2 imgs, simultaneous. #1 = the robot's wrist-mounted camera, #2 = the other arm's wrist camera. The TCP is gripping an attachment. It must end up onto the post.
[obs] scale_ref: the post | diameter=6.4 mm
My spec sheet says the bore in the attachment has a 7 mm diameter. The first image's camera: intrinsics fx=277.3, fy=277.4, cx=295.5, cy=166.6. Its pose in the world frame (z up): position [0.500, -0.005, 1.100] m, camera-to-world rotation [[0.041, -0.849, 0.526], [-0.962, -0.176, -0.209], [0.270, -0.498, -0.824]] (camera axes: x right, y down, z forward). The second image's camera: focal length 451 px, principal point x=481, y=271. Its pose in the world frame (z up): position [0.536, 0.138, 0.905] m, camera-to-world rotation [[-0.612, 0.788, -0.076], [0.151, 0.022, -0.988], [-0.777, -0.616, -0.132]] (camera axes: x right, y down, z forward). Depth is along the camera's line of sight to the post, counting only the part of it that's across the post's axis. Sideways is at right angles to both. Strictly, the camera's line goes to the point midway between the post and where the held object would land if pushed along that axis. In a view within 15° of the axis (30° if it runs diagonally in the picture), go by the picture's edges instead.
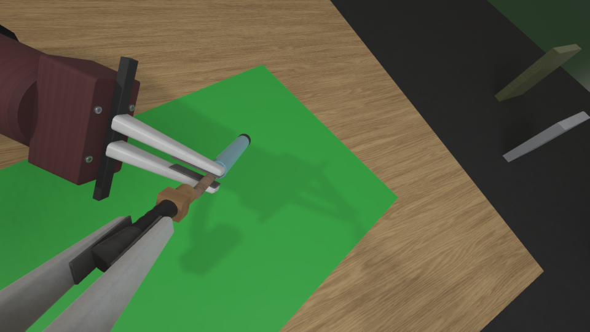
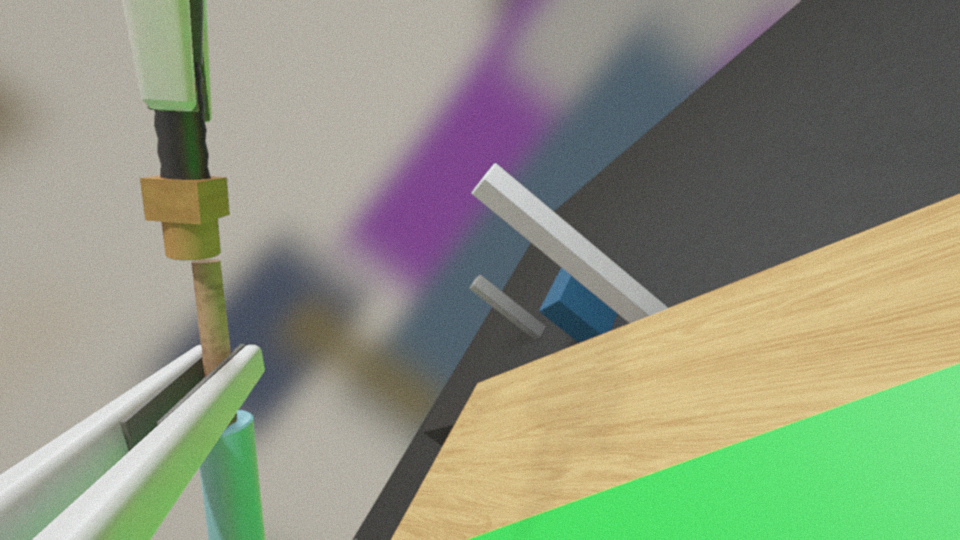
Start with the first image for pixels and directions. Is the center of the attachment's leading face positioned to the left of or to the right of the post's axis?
Left

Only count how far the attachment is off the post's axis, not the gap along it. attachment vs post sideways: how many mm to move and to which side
3.7 mm, right

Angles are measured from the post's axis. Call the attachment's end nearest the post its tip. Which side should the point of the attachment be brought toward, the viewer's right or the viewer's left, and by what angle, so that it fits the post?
The viewer's left, 3°

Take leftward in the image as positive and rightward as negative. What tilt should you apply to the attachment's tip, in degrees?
3°

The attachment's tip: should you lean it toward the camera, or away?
away

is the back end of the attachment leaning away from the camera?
yes

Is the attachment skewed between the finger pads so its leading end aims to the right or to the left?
Right
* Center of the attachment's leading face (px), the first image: x=186, y=193
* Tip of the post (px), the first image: x=194, y=194
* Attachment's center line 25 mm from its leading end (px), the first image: x=160, y=215
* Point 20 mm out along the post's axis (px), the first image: x=180, y=210
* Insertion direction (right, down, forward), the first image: [0.02, -0.30, 0.95]
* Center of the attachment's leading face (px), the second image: x=194, y=254
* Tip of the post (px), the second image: x=206, y=261
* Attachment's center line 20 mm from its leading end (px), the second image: x=185, y=170
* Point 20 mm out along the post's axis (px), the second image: x=196, y=180
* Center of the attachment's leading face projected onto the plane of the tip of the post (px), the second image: x=195, y=263
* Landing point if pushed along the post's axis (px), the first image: x=188, y=191
